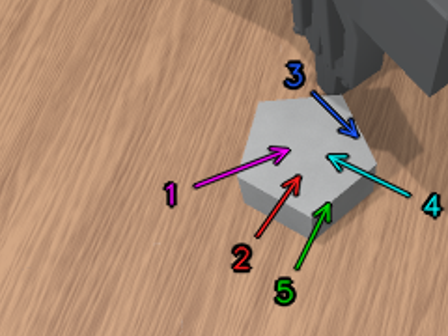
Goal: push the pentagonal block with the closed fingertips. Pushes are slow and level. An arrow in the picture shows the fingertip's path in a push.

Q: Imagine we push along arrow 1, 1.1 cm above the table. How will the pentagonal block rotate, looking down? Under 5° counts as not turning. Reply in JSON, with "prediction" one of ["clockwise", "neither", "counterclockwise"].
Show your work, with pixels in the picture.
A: The push goes from (195, 186) to (287, 150).
In the picture, it goes mostly right.
The center of mass is at (306, 164). Projected to the push's height, it's at (306, 170).
The push's line passes above the center of mass.
Pushing right, above the center of mass, turns it clockwise.
Answer: {"prediction": "clockwise"}
